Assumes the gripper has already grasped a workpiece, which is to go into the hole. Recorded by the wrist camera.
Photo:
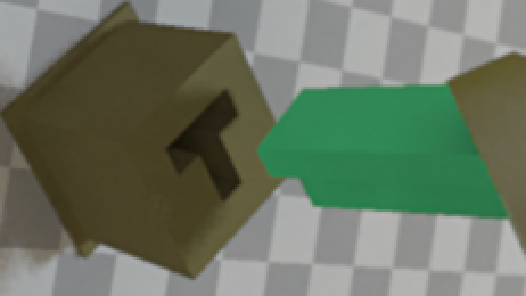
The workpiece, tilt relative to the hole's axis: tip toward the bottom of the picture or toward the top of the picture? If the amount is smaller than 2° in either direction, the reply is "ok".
Down

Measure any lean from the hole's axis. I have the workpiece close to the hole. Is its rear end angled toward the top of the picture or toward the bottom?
Top

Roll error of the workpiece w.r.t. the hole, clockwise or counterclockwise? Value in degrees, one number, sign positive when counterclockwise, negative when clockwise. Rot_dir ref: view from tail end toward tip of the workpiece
-1

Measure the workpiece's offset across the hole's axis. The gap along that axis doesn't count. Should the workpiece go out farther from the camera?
No

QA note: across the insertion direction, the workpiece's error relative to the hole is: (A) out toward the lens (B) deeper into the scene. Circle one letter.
B

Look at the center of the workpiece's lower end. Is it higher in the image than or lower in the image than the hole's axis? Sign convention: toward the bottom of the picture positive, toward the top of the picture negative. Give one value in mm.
-2

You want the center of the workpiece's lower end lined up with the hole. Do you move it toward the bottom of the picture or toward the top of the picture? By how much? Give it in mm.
Down, 2 mm

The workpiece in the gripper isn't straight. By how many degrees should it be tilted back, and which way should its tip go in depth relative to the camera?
3°, tip away from the camera

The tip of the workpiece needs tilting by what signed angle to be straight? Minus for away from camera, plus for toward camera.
-3°
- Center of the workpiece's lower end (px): [300, 157]
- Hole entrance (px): [214, 155]
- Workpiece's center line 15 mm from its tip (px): [407, 160]
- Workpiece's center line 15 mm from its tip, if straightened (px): [400, 181]
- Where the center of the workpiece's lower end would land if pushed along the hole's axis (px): [237, 143]
